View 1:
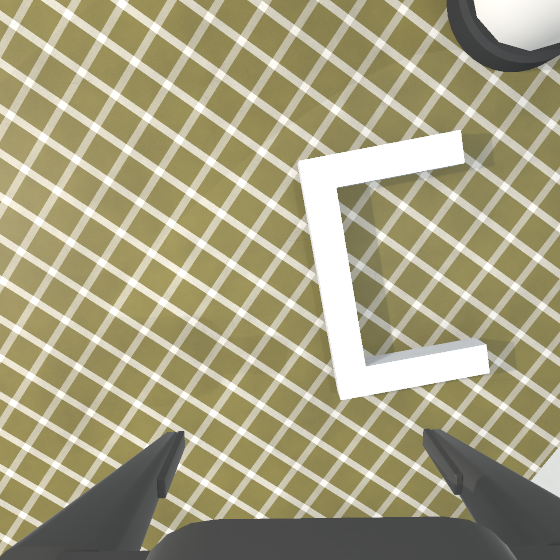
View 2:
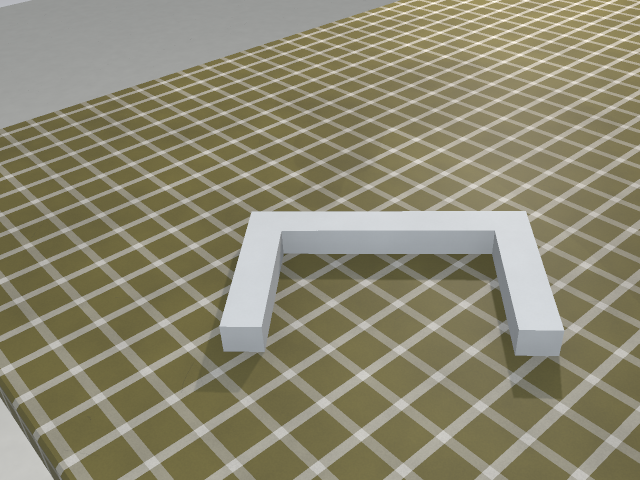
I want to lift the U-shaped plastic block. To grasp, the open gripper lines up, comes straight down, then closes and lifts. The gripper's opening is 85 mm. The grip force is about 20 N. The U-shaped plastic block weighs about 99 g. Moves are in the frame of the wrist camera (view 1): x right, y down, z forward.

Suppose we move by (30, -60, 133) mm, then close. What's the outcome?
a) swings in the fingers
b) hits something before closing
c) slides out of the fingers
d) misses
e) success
e
